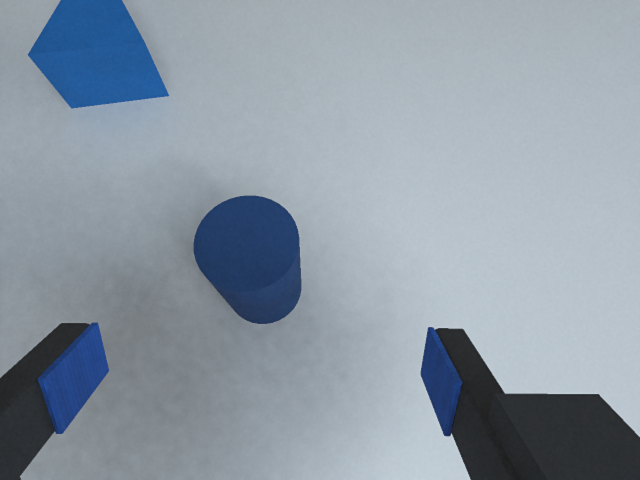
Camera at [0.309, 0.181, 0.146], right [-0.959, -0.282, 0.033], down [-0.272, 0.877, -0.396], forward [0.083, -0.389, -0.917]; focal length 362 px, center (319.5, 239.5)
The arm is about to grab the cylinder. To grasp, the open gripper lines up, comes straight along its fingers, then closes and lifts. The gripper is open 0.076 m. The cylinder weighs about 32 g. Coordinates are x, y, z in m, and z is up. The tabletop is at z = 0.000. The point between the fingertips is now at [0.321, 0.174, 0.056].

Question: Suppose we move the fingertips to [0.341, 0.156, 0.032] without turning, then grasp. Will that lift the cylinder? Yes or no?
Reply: Yes

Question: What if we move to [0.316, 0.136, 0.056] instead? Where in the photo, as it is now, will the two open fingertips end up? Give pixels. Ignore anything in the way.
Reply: [192, 215] and [464, 221]

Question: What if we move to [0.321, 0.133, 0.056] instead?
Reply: [179, 202] and [447, 209]

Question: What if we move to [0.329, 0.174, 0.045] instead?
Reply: [96, 342] and [382, 346]

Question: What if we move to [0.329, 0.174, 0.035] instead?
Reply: [115, 347] and [376, 350]

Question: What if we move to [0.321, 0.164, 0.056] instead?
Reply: [125, 307] and [430, 311]
